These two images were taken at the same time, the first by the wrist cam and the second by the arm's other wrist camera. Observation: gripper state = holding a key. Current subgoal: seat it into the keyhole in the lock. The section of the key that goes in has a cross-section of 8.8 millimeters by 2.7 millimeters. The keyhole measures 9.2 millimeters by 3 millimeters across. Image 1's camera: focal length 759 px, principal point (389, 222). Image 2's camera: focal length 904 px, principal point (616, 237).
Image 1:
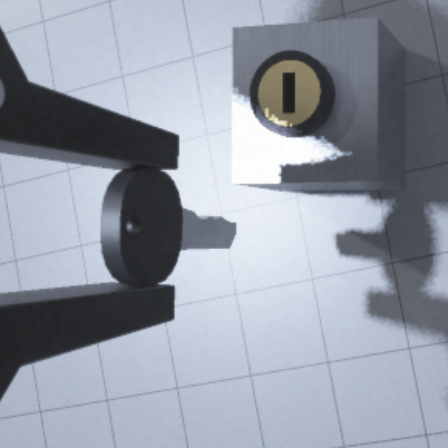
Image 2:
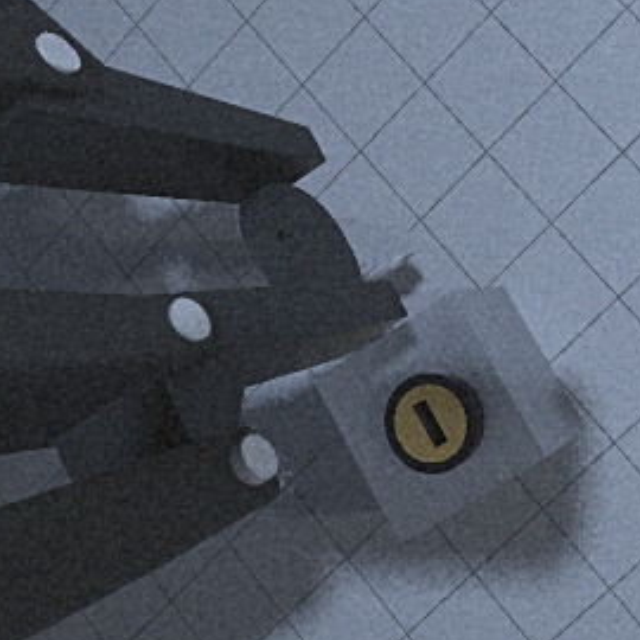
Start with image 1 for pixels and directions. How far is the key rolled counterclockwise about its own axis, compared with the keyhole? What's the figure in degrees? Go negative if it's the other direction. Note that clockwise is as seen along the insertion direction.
-1
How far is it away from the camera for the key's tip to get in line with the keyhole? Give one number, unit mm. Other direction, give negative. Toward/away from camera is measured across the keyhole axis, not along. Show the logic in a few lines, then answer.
Image 1: tip at (230, 228), keyhole at (289, 92)
Image 2: tip at (410, 249), keyhole at (430, 423)
Let g be the gap along the axis, d the offset away from image 1's camera, and s the offset downward in image 1
s ≈ 32.9 mm
In image 1 it looks -1.5 mm out along the axis: 0.4 g + 0.89 d - 0.22 s = -1.5
In image 2 it looks -8.2 mm out along the axis: 0.45 g - 0.89 d - 0.08 s = -8.2
Solving: g = 0.2 mm, d = 6.4 mm
Answer: -6.4
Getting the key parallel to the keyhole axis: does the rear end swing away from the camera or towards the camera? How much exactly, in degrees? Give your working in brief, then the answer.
Tip at (230, 228)
30 mm back along its center line: (161, 226)
If it were straight, that would be at (161, 226)
The difference has a component of 0.0 px away from the camera
At about 4.79 px/mm, that's 0.0 / 4.79 = 0.0 mm
Its rear end leans asin(0.0 / 30) = 0° that way
Answer: 0°
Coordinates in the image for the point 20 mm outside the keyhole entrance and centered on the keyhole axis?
(252, 74)
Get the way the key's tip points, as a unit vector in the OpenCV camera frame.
[0.23, 0.02, 0.97]
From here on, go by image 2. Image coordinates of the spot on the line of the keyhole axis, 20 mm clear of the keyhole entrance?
(378, 445)
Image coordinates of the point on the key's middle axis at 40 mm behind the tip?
(287, 248)
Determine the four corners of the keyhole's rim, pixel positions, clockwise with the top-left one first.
(412, 406), (424, 398), (448, 440), (435, 448)
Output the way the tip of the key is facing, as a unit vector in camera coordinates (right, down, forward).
[0.23, 0.02, 0.97]
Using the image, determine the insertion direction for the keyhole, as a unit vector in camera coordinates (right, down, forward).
[0.23, 0.02, 0.97]
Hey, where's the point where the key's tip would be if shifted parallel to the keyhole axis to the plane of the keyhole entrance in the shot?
(410, 249)
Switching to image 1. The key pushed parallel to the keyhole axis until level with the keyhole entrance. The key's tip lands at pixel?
(231, 228)
